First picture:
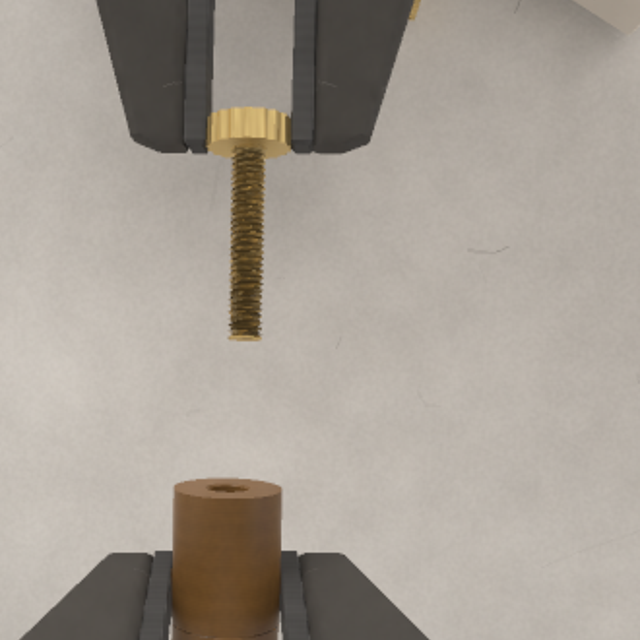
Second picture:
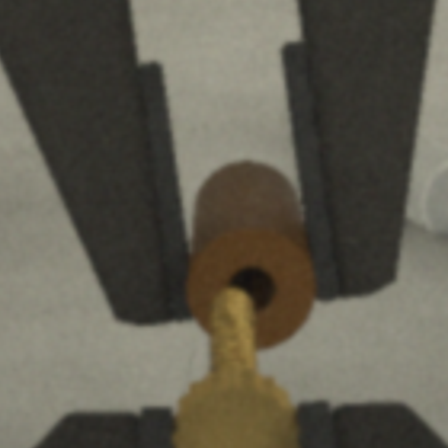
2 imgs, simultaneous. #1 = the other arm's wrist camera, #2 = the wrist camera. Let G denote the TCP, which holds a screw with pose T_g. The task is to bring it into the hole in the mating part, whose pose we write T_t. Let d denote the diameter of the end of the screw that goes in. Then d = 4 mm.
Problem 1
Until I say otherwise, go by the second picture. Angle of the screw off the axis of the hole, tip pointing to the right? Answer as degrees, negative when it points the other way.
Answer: -1

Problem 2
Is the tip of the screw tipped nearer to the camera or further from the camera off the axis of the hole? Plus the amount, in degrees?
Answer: 6 degrees nearer

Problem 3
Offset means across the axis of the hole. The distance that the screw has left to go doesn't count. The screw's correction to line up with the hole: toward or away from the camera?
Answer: Away

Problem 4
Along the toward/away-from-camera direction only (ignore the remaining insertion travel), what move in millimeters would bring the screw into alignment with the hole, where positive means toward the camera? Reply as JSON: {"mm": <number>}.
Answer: {"mm": -3.8}

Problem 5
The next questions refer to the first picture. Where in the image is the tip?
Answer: [244, 340]

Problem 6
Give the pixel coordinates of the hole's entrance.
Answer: [227, 487]

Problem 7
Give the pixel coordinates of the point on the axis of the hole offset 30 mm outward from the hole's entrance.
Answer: [232, 231]

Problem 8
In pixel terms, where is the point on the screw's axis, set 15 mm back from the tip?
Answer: [247, 206]

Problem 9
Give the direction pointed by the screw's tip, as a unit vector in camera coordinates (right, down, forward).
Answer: [-0.02, 1.00, -0.01]

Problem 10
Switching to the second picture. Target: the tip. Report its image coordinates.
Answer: [231, 308]

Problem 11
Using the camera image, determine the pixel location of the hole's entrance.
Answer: [251, 290]

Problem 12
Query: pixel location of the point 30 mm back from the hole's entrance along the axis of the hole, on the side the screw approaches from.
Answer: [257, 397]

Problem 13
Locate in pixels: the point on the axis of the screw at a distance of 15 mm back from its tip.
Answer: [234, 384]

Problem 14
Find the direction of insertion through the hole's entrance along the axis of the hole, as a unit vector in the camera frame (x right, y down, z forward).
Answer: [0.00, -0.23, 0.97]

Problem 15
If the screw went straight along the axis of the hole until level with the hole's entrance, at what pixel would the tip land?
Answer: [230, 254]

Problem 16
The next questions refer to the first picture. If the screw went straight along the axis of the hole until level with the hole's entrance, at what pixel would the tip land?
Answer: [241, 494]

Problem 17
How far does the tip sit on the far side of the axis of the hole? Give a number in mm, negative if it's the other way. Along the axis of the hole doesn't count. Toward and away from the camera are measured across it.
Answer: -4.0

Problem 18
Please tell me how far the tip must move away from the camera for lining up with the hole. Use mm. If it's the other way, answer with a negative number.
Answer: 4.0
